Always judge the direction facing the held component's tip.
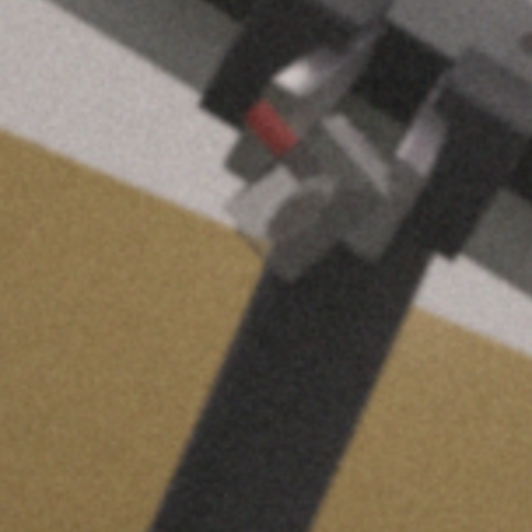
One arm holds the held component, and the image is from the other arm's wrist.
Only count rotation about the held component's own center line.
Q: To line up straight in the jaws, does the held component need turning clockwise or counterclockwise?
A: counterclockwise
